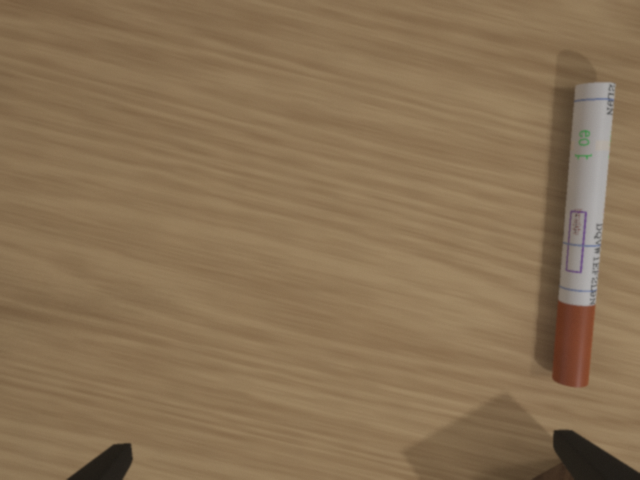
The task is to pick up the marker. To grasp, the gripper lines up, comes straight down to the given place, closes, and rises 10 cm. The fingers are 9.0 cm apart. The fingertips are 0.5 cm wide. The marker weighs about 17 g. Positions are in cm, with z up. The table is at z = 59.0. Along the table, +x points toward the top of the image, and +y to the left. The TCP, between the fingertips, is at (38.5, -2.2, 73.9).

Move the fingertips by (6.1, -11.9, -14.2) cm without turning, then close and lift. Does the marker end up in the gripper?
Yes
